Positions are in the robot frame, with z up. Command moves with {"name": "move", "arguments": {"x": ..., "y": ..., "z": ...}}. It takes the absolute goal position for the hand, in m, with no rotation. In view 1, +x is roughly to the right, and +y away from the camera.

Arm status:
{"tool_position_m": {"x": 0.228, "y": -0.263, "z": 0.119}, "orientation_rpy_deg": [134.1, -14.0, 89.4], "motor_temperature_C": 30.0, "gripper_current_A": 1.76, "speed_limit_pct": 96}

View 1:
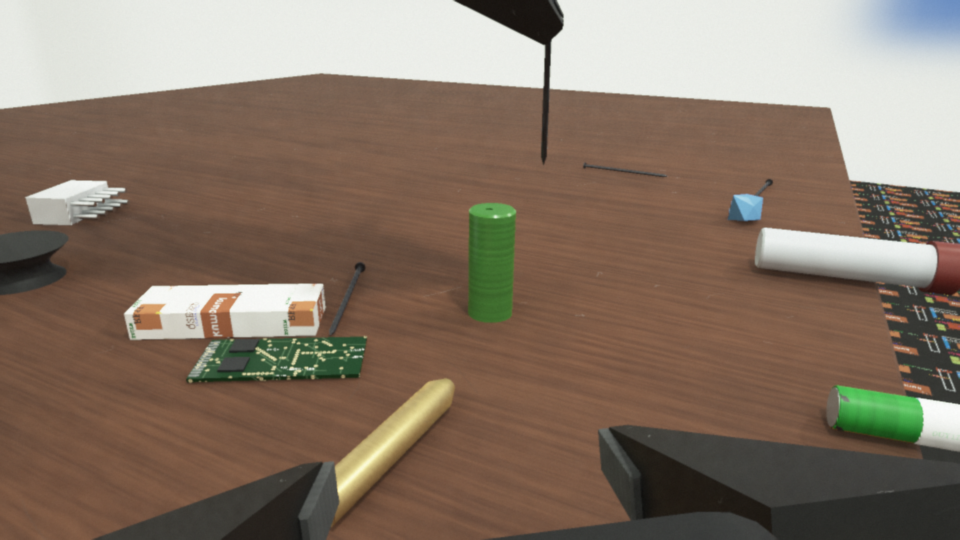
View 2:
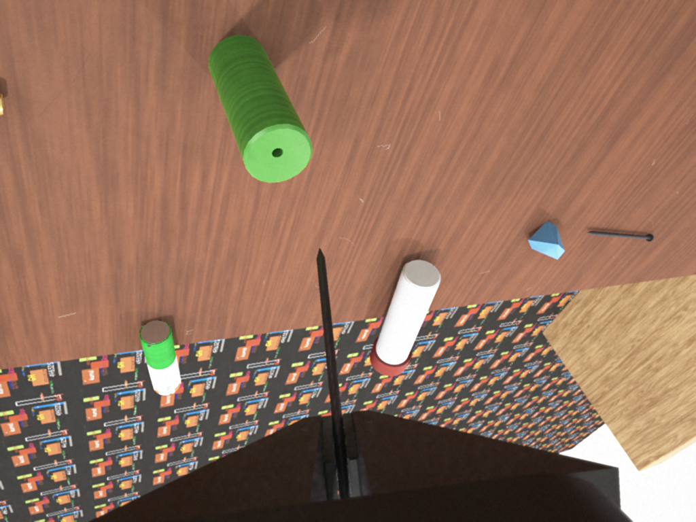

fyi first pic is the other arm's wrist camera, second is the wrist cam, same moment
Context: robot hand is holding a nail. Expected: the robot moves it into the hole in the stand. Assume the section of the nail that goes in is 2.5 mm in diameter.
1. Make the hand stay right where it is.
{"name": "move", "arguments": {"x": 0.228, "y": -0.263, "z": 0.119}}
